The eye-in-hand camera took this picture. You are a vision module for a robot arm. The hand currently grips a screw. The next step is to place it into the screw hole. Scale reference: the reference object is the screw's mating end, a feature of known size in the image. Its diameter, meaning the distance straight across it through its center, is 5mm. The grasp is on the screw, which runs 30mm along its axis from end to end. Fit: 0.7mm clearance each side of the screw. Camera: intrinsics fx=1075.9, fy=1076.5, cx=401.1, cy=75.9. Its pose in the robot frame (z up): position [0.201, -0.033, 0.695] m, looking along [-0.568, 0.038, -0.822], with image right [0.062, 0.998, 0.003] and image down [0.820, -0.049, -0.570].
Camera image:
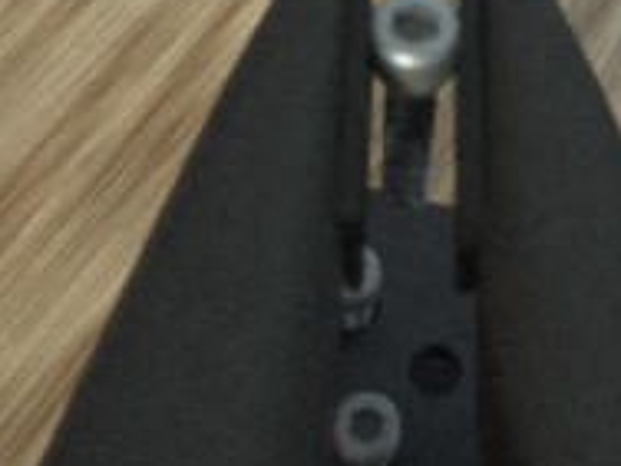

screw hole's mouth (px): [434, 370]
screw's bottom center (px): [404, 193]
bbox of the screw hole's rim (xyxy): [410, 346, 459, 394]
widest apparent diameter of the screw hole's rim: 49 px
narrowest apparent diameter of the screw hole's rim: 47 px
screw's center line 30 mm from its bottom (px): [415, 24]
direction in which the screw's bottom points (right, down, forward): [-0.03, 0.55, 0.83]
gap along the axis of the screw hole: 37 mm
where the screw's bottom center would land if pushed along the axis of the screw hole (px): [403, 326]
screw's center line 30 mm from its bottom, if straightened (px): [406, 17]
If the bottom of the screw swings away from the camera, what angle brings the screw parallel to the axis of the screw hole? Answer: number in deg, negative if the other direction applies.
-1
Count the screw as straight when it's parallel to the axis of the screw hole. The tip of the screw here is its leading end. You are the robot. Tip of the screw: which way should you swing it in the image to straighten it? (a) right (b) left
a
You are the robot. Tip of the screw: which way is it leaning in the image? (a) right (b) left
b
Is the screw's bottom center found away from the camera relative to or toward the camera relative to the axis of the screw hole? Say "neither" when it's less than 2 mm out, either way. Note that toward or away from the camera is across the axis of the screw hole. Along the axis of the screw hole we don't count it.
away
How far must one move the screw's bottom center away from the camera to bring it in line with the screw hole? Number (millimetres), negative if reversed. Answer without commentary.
-6
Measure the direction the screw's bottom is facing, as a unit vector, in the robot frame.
[-0.02, -0.02, -1.00]
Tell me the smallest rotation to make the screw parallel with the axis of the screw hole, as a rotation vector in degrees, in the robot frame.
[1, -1, 0]
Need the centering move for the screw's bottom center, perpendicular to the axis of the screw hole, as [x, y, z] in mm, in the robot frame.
[6.2, 3.7, 0.0]
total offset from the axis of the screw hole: 7 mm
